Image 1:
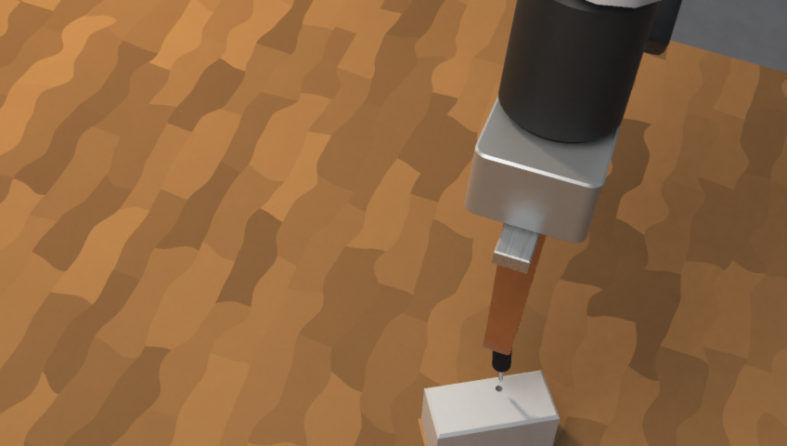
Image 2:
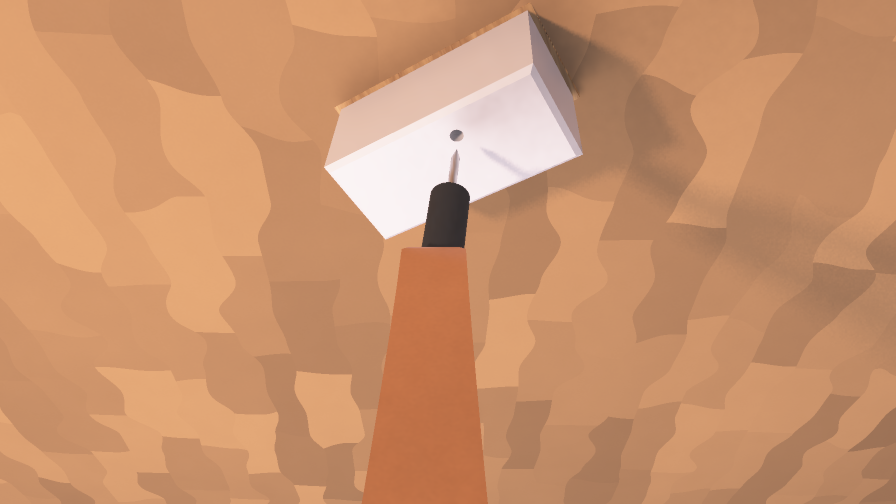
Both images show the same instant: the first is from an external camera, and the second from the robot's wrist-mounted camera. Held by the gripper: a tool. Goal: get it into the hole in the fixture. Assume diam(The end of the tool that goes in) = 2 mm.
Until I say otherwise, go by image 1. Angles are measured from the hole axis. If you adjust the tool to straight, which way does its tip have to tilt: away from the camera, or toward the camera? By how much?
Toward the camera, 5 degrees
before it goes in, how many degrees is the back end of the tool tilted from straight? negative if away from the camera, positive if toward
+5°
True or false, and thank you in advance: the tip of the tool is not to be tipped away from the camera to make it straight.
True
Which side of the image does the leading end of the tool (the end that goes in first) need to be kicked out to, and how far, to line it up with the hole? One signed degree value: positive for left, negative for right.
4°
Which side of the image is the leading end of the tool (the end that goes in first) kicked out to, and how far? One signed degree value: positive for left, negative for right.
-4°
